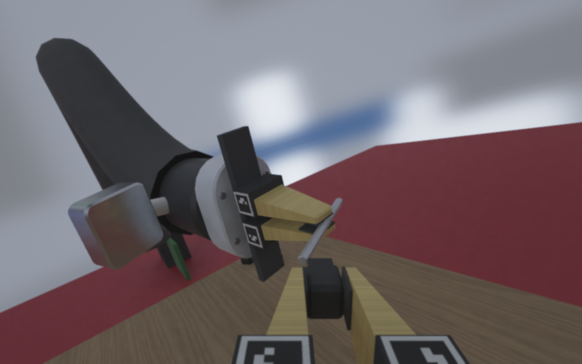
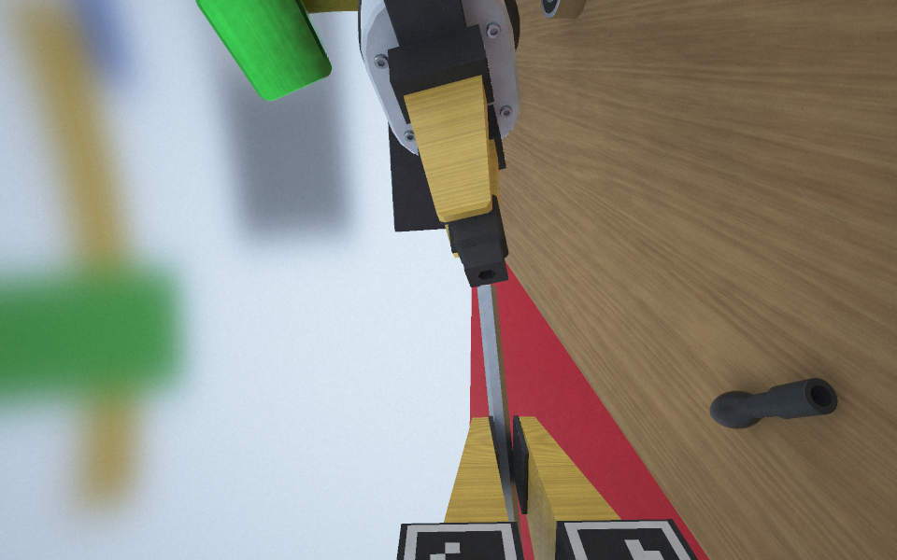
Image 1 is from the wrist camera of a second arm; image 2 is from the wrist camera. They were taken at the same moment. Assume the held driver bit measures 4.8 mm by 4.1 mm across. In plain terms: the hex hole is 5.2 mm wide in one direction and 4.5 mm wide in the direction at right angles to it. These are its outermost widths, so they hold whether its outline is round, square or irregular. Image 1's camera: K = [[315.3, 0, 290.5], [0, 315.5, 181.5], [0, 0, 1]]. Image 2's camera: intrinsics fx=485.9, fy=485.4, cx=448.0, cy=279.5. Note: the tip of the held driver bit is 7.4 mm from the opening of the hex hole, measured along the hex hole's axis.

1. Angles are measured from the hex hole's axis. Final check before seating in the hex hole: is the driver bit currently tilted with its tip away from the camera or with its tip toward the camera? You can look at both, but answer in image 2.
It is tilted with its tip 22° toward the camera.

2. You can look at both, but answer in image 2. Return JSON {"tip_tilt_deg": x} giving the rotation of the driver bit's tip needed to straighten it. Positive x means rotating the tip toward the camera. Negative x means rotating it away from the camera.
{"tip_tilt_deg": -22}

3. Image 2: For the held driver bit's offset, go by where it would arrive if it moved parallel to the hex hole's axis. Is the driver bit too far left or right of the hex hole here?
left

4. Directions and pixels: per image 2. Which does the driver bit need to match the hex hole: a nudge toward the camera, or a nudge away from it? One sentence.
It needs a nudge away from the camera.

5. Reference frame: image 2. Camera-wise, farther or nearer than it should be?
Nearer
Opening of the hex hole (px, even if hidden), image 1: (319, 269)
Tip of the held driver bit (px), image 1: (302, 261)
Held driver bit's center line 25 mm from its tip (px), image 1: (318, 234)
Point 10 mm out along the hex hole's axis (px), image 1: (317, 258)
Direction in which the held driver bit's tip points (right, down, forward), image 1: [-0.36, 0.32, -0.88]
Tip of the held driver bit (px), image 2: (486, 285)
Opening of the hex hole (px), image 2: (486, 274)
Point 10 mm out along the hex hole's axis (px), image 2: (492, 306)
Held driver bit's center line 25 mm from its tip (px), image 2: (496, 385)
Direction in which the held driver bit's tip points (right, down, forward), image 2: [-0.08, -0.98, 0.16]
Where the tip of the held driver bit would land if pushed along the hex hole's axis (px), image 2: (482, 261)
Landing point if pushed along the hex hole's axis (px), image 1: (302, 269)
